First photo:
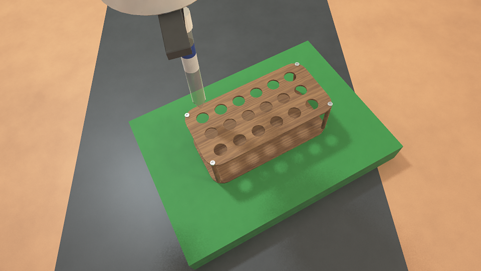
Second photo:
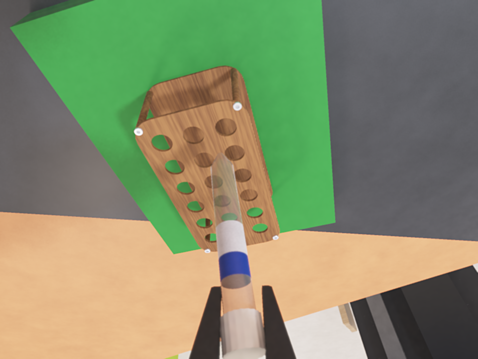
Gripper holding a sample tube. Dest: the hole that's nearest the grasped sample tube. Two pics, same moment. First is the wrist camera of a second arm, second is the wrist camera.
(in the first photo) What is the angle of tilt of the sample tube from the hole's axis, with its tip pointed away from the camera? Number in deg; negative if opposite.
-4
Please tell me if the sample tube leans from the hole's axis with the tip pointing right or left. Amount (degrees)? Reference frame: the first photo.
Left, 2°
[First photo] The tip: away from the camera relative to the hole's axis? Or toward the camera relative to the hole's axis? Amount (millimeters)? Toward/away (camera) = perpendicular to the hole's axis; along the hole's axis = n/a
Toward, 4.2 mm
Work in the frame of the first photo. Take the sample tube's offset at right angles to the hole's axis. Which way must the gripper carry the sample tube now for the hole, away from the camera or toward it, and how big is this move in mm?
Away from the camera, 4.2 mm.
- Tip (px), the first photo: x=200, y=106
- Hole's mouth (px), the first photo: x=202, y=117
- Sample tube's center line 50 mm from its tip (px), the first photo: x=192, y=70
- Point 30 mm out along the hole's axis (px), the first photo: x=197, y=101
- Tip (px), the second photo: x=220, y=154
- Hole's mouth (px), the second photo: x=225, y=127
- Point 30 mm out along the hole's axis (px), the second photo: x=227, y=157
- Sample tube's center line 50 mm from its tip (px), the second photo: x=228, y=223
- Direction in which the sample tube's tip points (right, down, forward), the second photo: [-0.12, -0.71, 0.69]
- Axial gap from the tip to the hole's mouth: 25.2 mm
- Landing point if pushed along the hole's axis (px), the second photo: x=219, y=130
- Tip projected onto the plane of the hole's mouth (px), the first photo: x=204, y=120
